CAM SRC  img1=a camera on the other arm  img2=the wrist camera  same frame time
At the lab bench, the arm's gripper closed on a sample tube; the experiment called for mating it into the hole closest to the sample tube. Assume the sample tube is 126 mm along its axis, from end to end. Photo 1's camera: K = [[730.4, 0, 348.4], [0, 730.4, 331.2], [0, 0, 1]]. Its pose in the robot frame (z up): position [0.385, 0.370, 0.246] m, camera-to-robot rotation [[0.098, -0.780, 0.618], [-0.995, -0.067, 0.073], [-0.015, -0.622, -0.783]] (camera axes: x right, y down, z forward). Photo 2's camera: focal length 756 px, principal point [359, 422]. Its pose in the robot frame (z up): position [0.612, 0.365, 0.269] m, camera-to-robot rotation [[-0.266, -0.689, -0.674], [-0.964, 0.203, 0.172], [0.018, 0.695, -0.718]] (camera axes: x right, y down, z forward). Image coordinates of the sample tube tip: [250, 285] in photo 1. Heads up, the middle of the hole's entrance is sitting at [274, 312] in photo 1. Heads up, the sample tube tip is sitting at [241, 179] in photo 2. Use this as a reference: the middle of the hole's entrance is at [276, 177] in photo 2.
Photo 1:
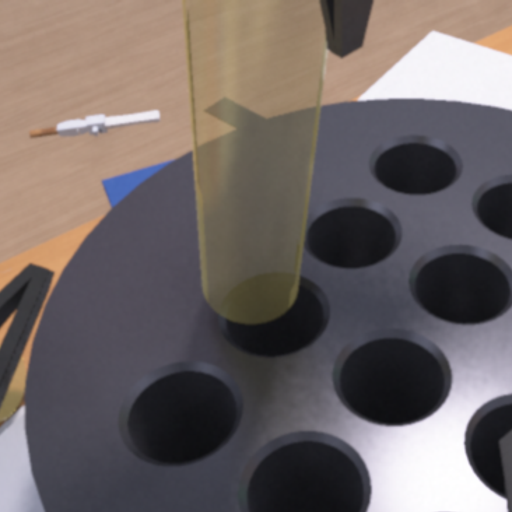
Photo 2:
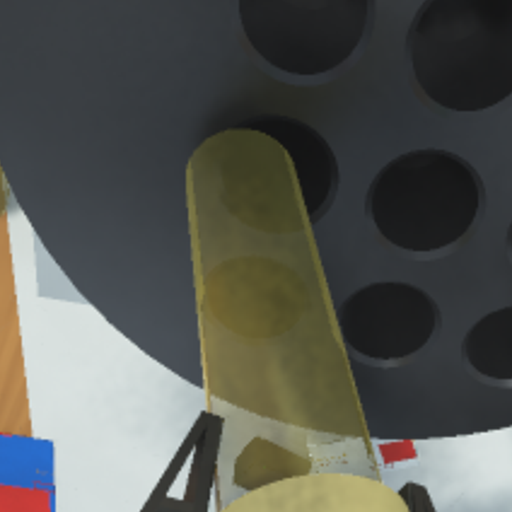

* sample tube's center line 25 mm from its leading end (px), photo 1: [251, 233]
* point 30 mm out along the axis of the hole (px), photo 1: [264, 242]
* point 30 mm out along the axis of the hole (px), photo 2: [268, 234]
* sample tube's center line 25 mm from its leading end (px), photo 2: [251, 232]
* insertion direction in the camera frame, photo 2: [-0.02, -0.70, 0.72]
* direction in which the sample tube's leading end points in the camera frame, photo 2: [-0.20, -0.73, 0.66]
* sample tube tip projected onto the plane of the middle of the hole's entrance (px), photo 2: [243, 168]
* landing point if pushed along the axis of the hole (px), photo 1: [253, 299]
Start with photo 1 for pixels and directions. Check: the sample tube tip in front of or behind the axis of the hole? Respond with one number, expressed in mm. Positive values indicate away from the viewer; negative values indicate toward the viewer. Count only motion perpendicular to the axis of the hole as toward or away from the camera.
6.9
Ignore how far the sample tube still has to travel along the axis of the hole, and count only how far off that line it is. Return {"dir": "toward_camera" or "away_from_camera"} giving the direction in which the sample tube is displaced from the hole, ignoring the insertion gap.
{"dir": "away_from_camera"}
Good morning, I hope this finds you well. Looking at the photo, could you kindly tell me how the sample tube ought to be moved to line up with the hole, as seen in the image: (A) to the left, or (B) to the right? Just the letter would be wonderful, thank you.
B
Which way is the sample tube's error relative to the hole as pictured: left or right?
Left
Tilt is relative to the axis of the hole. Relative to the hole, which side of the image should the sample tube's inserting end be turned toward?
Right
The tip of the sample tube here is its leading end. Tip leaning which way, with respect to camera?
Away from the camera.
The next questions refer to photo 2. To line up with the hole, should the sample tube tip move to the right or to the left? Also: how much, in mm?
right, 9.0 mm
